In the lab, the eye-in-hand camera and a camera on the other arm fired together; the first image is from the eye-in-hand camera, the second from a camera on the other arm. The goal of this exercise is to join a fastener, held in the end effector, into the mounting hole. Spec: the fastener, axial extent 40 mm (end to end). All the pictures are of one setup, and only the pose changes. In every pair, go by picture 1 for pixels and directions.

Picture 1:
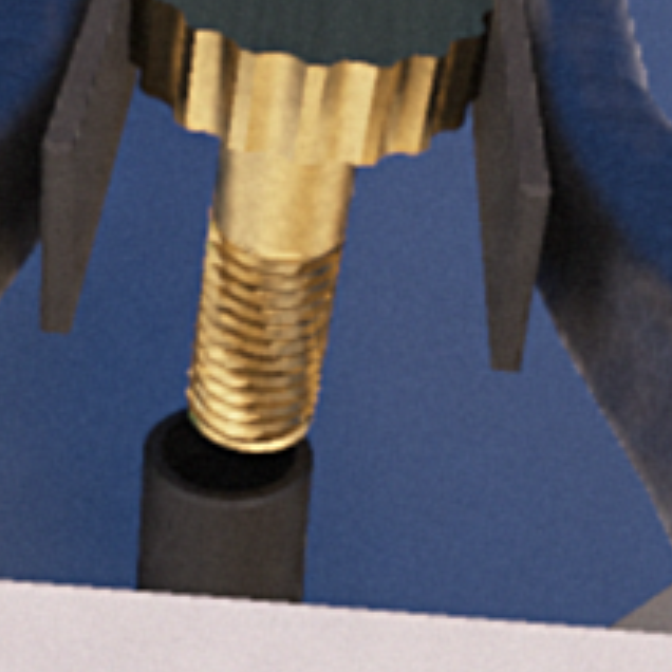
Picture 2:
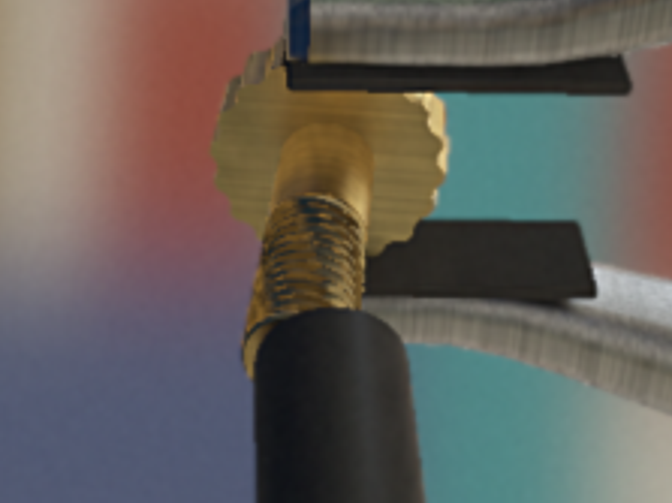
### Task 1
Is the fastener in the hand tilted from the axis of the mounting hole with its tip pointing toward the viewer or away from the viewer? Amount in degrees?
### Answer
7° away
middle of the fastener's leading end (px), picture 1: (249, 409)
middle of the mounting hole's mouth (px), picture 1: (228, 448)
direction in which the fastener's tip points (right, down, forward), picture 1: [-0.15, 0.80, 0.58]

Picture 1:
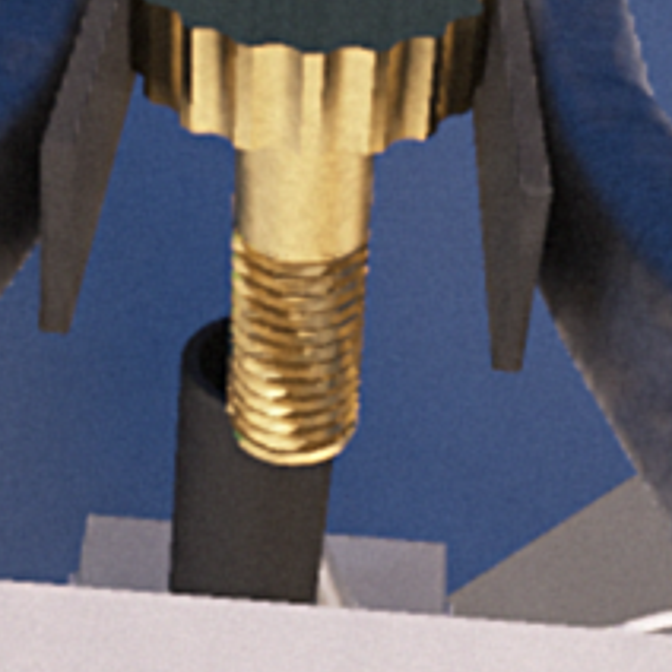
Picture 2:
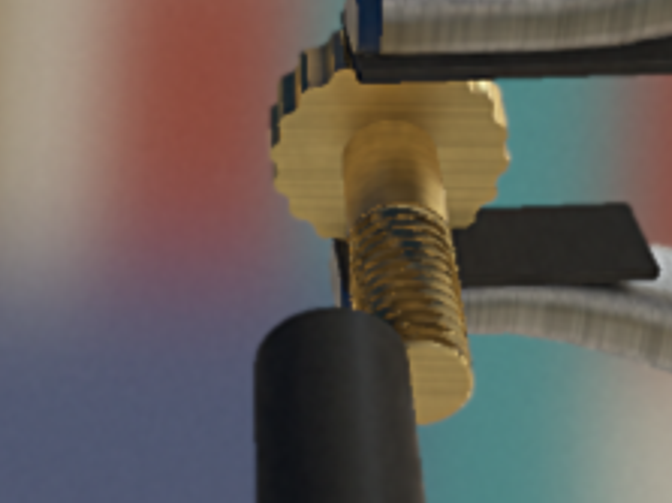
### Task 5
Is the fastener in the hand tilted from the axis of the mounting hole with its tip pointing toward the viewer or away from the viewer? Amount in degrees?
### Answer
0°
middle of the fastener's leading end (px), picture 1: (292, 422)
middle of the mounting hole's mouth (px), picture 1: (262, 360)
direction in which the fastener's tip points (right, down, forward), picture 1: [-0.06, 0.83, 0.55]

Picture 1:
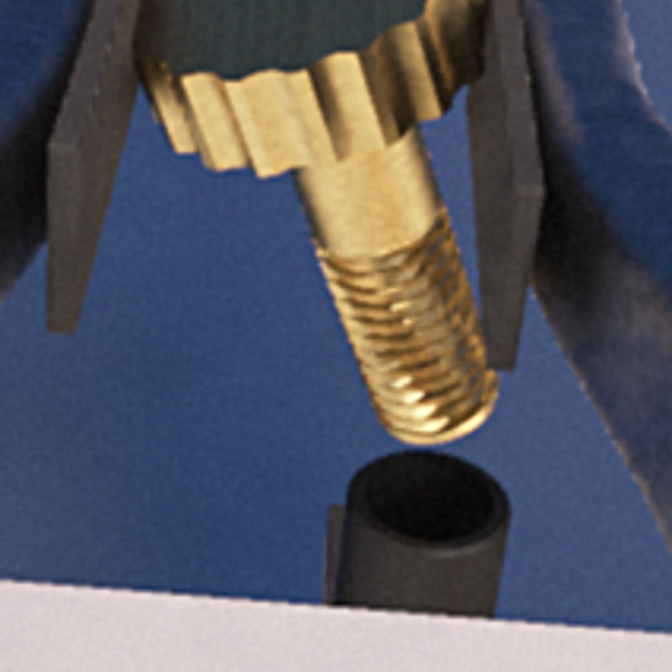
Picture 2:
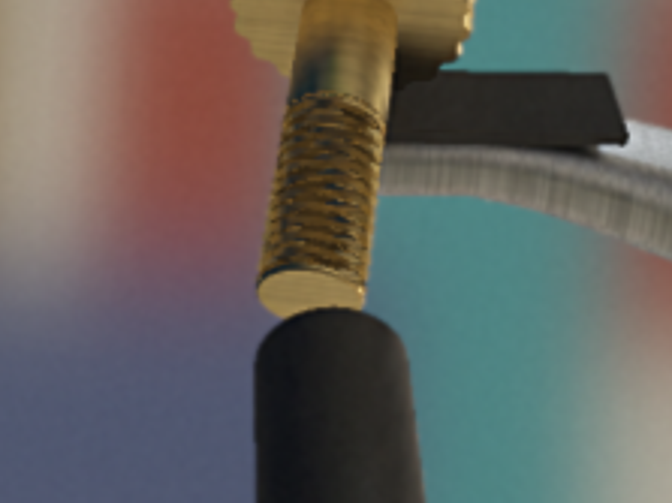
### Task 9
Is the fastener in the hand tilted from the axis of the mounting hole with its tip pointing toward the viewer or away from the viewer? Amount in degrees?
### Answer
11° away
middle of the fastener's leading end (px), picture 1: (438, 399)
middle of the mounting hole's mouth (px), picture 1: (429, 498)
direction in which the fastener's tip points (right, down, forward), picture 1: [0.25, 0.77, 0.58]

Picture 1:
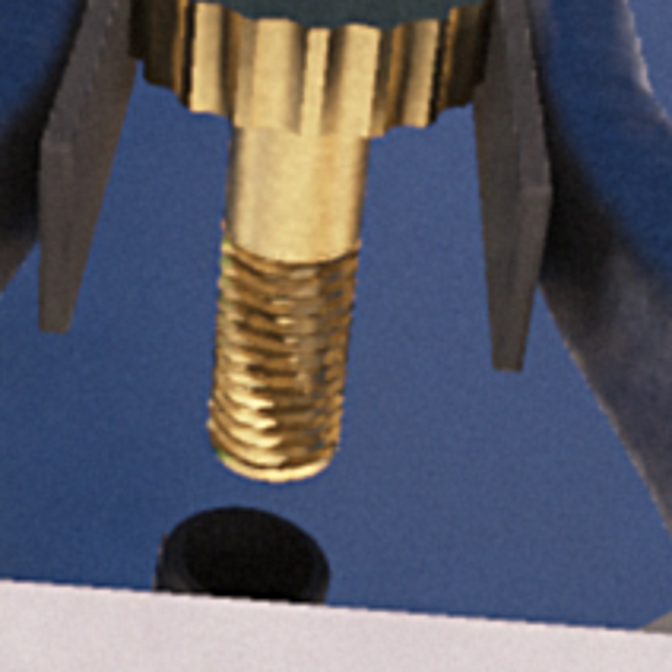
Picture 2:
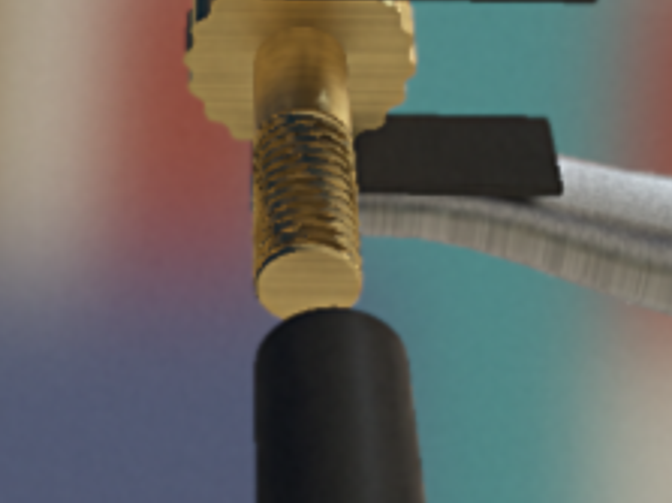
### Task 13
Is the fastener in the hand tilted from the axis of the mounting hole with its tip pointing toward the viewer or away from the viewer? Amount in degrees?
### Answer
1° away
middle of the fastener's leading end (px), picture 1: (273, 442)
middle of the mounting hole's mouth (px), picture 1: (248, 558)
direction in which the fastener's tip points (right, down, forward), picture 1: [-0.10, 0.87, 0.48]

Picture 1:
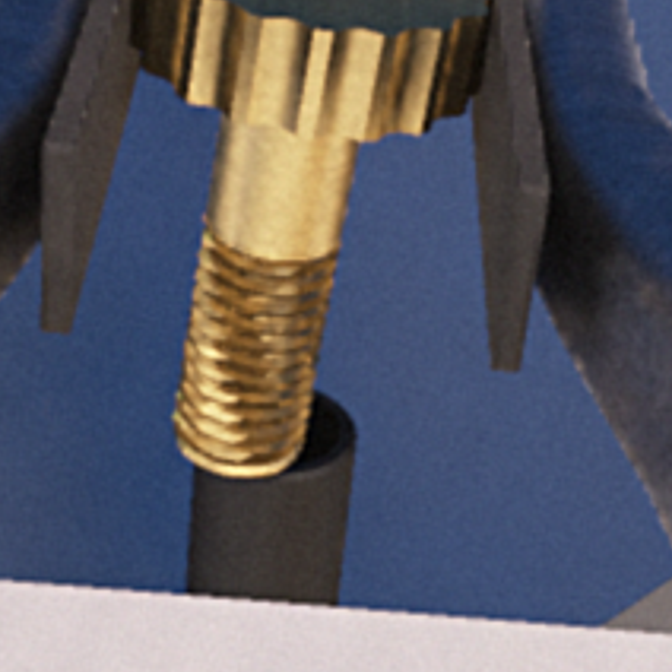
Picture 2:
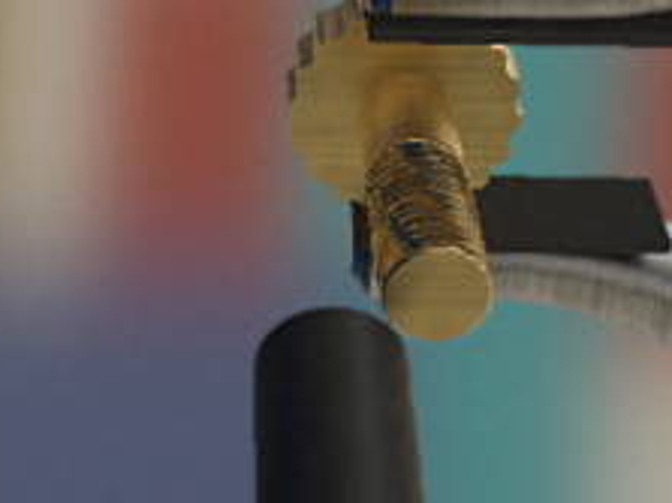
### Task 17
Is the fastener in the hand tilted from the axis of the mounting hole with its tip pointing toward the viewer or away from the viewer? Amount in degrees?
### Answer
0°
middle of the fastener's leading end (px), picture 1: (236, 437)
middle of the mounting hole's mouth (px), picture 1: (277, 425)
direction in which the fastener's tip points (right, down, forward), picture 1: [-0.17, 0.86, 0.47]

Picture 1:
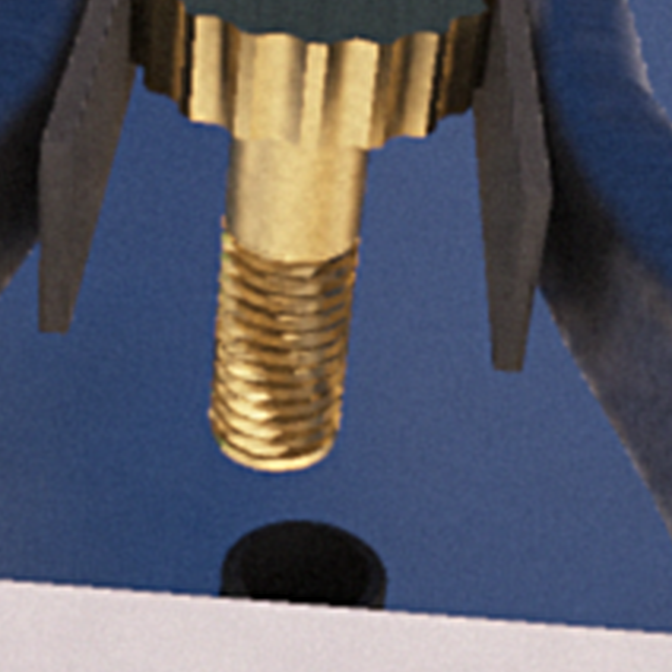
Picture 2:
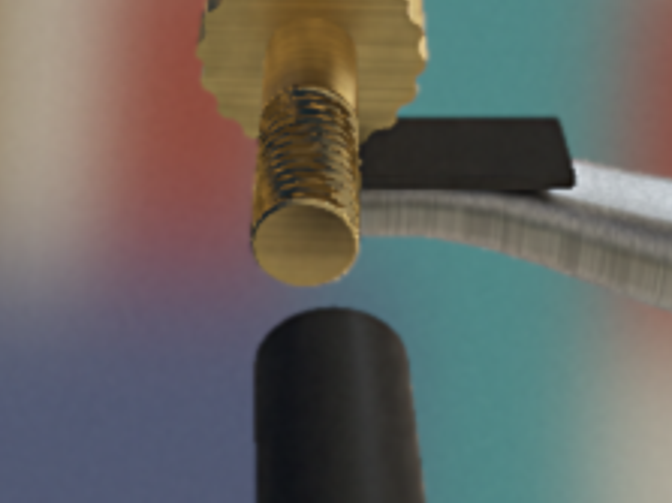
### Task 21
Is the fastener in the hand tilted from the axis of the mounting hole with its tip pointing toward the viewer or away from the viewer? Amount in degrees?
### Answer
3° away
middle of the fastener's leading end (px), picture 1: (273, 430)
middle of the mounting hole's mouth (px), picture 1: (304, 570)
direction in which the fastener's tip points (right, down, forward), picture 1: [-0.10, 0.85, 0.52]
